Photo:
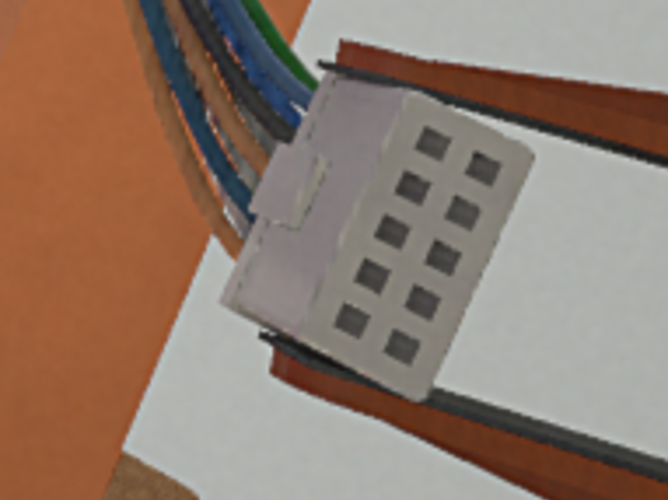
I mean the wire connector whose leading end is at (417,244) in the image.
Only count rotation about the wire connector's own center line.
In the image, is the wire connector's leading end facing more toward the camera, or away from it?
Toward
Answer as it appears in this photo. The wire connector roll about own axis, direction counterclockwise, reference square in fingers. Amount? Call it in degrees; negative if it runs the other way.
-12
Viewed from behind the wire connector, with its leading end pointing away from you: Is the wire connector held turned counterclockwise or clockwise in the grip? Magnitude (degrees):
12 degrees counterclockwise
